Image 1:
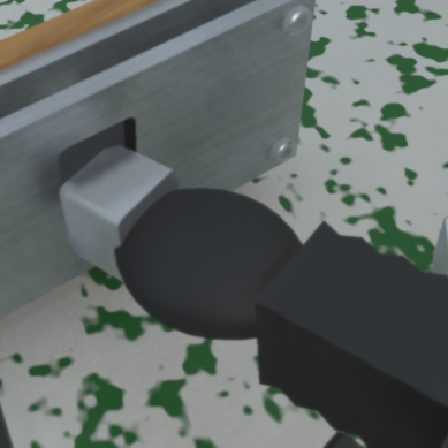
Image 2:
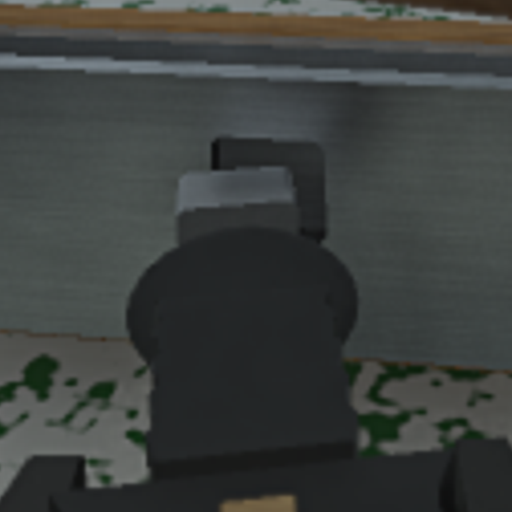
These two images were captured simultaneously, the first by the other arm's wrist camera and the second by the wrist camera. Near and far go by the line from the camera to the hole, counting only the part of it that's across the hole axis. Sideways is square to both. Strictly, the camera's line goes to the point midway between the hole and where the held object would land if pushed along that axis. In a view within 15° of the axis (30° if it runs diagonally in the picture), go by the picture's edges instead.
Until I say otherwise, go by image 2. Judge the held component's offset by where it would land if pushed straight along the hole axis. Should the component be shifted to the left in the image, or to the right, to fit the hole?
It should be shifted to the right.
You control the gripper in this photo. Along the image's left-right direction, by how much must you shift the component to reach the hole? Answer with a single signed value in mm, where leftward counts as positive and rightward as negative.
-3 mm
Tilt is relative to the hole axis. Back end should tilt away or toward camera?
away
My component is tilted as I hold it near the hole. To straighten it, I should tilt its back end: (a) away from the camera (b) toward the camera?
a
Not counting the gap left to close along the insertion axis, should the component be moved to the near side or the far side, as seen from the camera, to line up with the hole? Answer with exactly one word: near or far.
near
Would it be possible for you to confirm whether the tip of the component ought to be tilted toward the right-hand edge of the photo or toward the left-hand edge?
It ought to be tilted toward the right-hand edge.
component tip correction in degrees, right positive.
12
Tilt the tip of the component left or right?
Right
